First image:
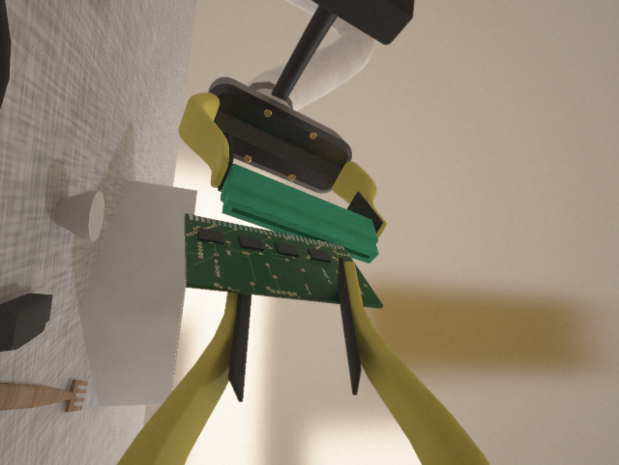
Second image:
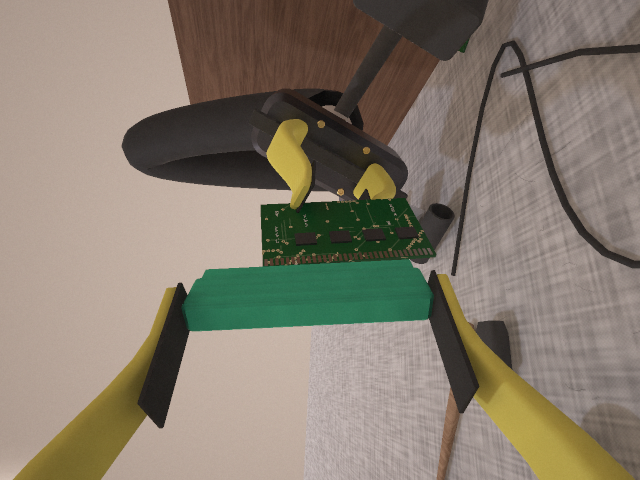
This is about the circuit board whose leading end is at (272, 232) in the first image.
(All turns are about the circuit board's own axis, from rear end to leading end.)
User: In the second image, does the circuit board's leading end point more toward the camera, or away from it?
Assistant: toward

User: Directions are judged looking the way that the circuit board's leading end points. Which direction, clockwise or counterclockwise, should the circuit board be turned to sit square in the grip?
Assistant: counterclockwise

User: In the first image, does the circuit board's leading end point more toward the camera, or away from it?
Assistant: away
